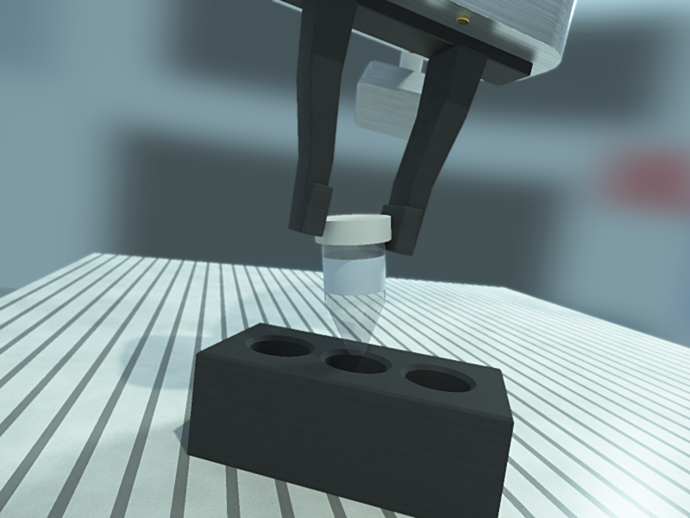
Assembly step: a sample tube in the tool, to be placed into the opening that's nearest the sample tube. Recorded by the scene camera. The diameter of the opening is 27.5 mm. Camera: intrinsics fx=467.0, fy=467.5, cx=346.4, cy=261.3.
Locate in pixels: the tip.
(356, 352)
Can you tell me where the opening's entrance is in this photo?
(356, 360)
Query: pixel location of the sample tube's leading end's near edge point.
(356, 355)
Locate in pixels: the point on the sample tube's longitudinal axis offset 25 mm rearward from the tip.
(355, 297)
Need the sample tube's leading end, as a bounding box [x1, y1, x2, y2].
[349, 350, 364, 355]
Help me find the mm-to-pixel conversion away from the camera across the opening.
0.7
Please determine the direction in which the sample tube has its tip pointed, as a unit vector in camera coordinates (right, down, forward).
[0.03, 0.98, 0.17]
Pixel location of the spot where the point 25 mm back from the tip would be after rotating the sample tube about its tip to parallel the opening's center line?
(364, 296)
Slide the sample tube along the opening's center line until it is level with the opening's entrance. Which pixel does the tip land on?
(355, 360)
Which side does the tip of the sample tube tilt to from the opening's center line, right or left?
right
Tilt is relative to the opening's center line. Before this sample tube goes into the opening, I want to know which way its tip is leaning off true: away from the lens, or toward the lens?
Away from the lens
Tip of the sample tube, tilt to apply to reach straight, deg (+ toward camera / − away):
4°
